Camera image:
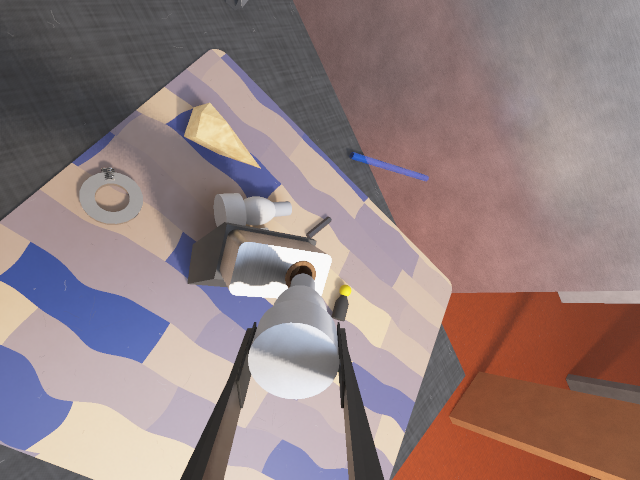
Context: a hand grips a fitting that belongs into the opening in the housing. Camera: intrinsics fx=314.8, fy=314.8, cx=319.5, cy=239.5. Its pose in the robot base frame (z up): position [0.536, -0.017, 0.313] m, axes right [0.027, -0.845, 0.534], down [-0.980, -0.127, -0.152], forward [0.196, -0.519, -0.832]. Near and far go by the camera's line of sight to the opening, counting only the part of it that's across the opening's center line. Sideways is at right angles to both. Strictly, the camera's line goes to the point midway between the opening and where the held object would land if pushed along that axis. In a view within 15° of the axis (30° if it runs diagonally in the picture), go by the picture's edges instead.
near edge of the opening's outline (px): (293,270)
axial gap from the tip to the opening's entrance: 6 mm
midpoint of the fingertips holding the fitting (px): (297,334)

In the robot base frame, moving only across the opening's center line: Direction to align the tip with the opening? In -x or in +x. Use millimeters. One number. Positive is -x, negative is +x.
-2

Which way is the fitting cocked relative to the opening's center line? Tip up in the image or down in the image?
up

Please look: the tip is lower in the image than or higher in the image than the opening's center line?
lower

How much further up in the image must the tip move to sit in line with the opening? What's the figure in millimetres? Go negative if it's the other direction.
3
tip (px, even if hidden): (303,284)
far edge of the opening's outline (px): (308,283)

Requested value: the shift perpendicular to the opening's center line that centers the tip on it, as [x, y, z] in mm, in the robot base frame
[2.4, -0.9, 1.1]
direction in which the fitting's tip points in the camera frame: [0.00, -0.30, 0.95]

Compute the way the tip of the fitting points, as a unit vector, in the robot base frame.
[0.48, -0.46, -0.75]

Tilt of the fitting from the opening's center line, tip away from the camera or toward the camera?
away
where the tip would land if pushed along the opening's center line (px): (299,280)
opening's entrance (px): (301,277)
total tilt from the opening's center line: 28 deg
